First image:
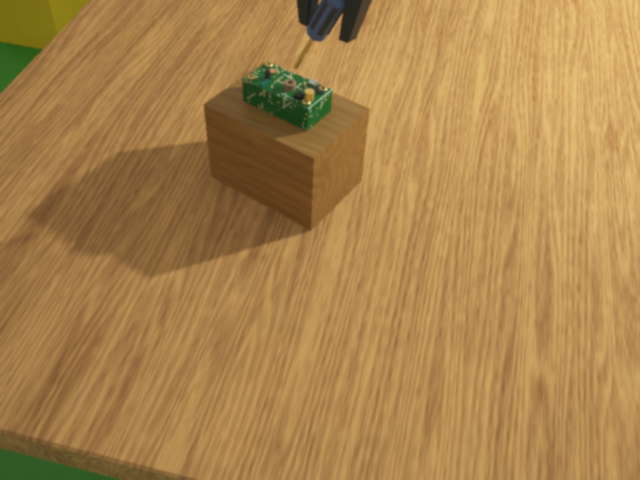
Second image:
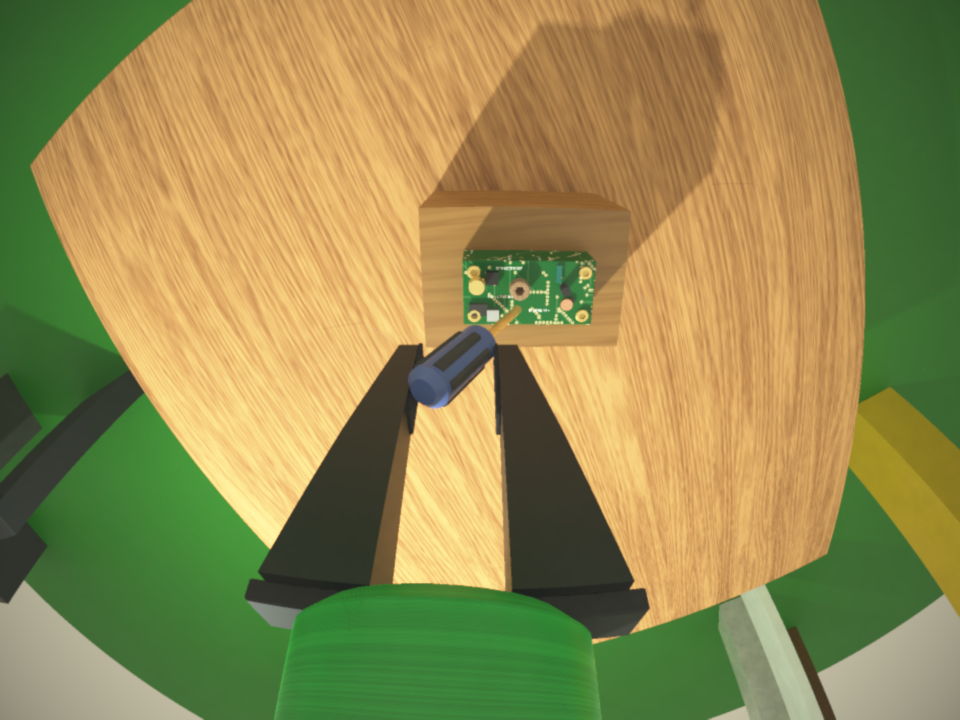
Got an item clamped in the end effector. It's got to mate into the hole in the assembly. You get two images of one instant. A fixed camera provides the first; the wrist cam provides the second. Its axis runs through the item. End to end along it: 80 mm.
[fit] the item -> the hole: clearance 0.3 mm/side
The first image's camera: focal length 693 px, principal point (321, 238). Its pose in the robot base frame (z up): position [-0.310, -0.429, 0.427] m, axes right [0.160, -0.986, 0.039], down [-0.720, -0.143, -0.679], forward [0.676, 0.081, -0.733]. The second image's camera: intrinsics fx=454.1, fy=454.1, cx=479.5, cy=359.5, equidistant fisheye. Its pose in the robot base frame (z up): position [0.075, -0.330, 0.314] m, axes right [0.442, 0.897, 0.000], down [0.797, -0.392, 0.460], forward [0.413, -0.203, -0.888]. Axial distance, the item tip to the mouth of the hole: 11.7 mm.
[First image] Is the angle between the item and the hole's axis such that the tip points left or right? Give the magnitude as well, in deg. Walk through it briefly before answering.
Tip at (295, 67)
50 mm back along its center line: (321, 24)
If it were straight, that would be at (296, 8)
The difference has a component of 24.9 px right
At about 1.38 px/mm, that's 24.9 / 1.38 = 18.0 mm
Its rear end leans asin(18.0 / 50) = 21° that way, so its tip points left
=> Left, 21°
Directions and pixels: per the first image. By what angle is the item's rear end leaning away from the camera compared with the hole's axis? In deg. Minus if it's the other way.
-16
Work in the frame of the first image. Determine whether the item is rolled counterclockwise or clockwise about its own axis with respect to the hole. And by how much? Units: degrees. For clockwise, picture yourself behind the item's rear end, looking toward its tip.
Unclear from this view: probably between 5° clockwise and 25° counterclockwise. A closer look or another angle would help.
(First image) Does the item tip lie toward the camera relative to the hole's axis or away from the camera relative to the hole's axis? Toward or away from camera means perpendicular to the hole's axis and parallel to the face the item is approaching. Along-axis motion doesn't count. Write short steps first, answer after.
The first image: tip at (295, 67), hole at (289, 82)
The second image: tip at (518, 309), hole at (520, 291)
Let g be the gap along the axis, d the offset away from the first image's camera, and s the offset to the right in the first image
s ≈ 4.2 mm
In the first image it looks 11.2 mm out along the axis: 0.82 g + 0.57 d = 11.2
In the second image it looks 7.8 mm out along the axis: 0.33 g + 0.88 d + 0.34 s = 7.8
Solving: g = 11.7 mm, d = 2.9 mm
=> Away
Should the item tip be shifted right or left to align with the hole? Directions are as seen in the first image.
Left
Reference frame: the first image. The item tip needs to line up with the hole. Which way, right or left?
Left
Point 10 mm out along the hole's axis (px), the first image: (289, 71)
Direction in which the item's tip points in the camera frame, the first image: [-0.40, 0.41, 0.82]
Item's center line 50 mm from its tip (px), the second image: (467, 353)
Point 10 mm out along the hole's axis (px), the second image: (521, 298)
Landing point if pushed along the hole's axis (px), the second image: (516, 300)
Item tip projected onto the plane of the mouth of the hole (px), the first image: (295, 80)
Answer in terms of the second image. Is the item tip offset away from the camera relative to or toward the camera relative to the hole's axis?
Away
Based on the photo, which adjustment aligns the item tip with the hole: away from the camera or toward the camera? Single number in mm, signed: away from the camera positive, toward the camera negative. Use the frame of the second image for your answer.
-4.2
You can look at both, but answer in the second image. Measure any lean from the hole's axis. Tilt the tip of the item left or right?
Left
